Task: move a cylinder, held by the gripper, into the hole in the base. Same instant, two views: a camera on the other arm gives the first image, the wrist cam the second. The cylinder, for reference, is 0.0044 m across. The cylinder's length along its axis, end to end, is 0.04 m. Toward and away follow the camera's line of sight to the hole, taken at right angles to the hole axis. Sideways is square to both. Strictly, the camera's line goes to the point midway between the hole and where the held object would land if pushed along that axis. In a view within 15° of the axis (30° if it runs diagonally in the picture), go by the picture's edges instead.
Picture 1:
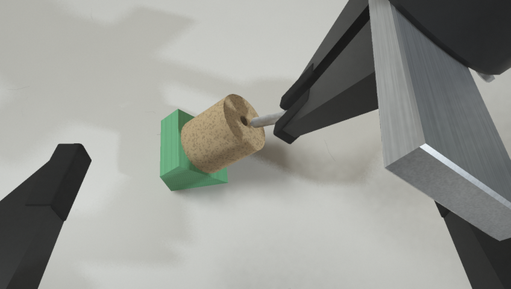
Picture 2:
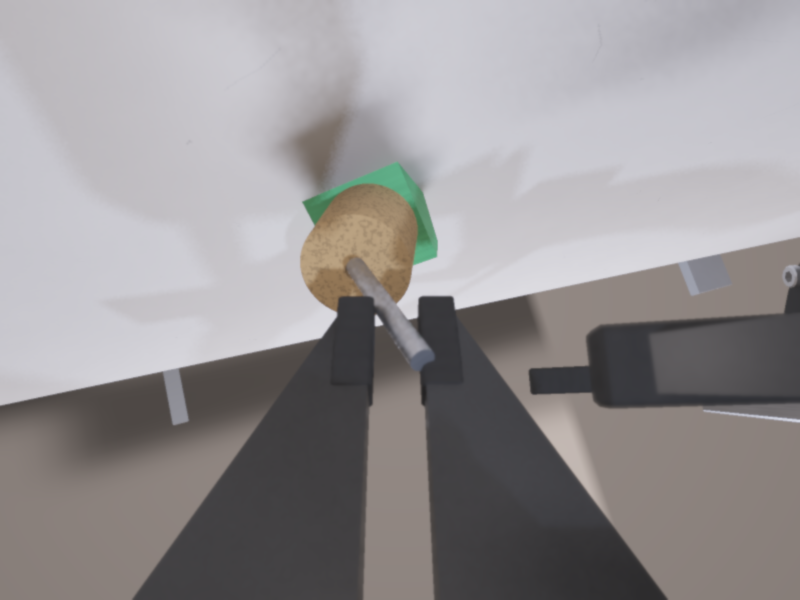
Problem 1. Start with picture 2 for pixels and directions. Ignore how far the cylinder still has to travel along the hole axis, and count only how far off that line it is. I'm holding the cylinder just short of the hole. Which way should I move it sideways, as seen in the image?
Right.
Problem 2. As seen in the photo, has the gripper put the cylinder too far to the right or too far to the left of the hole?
It has put it too far to the left.
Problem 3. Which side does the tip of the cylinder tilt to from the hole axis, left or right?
left
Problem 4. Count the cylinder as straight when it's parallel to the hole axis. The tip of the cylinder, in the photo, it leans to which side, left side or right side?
left
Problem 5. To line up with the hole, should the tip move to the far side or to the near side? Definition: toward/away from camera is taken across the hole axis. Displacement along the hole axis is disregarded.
far side
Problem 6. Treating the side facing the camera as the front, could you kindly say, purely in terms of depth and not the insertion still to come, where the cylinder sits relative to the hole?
In front of it
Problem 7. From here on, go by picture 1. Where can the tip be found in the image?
(251, 123)
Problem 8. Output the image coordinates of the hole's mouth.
(244, 120)
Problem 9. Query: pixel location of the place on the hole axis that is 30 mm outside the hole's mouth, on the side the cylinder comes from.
(303, 85)
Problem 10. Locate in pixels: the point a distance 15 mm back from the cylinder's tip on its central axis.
(274, 118)
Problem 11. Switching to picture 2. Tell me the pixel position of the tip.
(352, 261)
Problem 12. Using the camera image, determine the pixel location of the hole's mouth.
(354, 271)
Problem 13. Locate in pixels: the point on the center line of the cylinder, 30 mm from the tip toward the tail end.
(400, 328)
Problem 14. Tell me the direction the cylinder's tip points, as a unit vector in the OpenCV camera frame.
[-0.37, -0.48, 0.80]
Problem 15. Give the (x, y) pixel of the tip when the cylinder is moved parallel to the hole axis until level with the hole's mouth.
(353, 259)
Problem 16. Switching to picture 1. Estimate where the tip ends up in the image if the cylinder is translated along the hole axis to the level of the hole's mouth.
(249, 125)
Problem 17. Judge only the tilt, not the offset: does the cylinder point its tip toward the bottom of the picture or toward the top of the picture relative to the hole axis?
up
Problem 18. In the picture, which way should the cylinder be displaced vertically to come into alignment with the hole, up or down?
Up
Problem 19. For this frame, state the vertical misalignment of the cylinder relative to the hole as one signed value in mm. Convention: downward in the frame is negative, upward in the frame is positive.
-2.8 mm
